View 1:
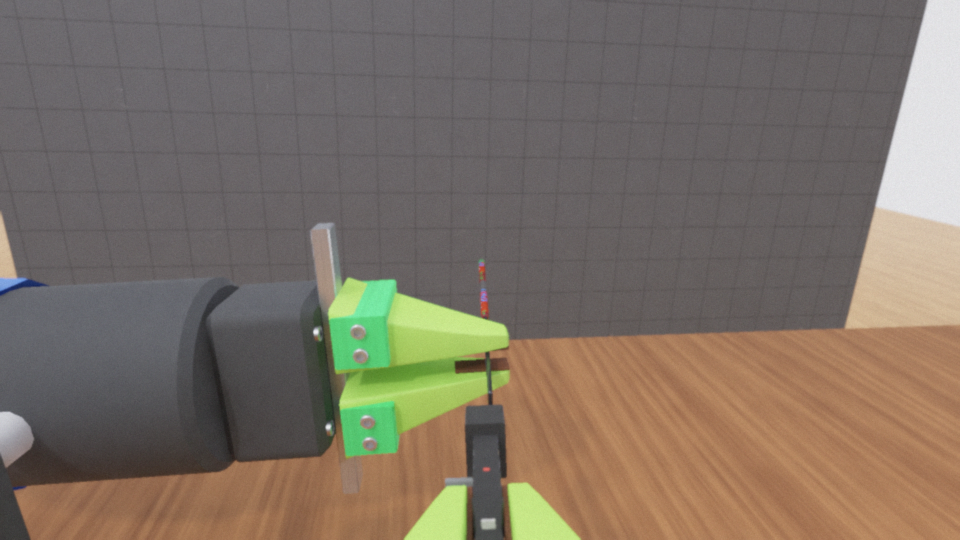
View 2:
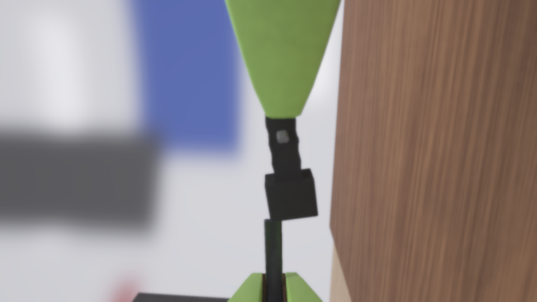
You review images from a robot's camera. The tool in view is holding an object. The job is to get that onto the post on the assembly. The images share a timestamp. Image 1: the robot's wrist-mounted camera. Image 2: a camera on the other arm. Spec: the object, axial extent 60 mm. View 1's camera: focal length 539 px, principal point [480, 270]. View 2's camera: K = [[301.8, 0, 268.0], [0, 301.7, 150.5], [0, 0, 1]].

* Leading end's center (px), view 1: [485, 430]
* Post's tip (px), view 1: [490, 401]
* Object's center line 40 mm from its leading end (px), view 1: [488, 511]
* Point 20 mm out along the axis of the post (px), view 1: [492, 440]
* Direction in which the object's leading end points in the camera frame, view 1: [-0.01, -0.15, 0.99]
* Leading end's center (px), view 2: [293, 211]
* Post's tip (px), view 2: [272, 219]
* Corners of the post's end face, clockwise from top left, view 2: [263, 218], [281, 217], [282, 220], [263, 220]
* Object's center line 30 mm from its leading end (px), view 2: [281, 126]
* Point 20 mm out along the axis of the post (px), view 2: [271, 166]
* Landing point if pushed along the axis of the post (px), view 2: [293, 221]
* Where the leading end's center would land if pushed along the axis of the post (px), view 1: [484, 423]

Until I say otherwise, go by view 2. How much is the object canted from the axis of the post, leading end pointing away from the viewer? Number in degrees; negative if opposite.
+0.5

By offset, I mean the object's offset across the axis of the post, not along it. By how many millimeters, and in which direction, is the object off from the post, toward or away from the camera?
1.6 mm toward the camera

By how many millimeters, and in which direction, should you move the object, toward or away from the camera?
1.6 mm away from the camera

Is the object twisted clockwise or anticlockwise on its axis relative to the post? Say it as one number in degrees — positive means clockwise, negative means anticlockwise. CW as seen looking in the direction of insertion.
0.0

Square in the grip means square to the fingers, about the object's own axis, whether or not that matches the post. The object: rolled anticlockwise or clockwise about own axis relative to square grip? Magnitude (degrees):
0.0 degrees

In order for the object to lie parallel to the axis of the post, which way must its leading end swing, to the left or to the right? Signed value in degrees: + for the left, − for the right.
+7.2

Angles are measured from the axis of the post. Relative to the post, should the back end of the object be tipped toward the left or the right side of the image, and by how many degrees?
Toward the right side, 7.2 degrees

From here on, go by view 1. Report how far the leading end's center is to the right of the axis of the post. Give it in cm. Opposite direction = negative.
-0.20

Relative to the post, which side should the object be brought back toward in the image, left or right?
Right
